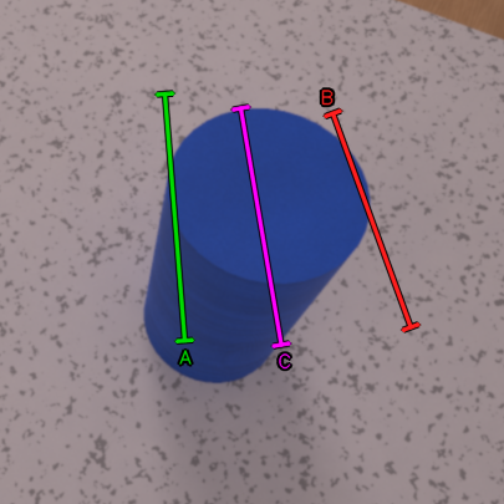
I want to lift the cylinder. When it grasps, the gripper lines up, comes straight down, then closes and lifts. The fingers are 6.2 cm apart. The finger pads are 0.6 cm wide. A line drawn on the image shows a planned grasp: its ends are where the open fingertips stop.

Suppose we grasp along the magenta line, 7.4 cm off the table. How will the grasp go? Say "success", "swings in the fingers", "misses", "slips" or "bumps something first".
success
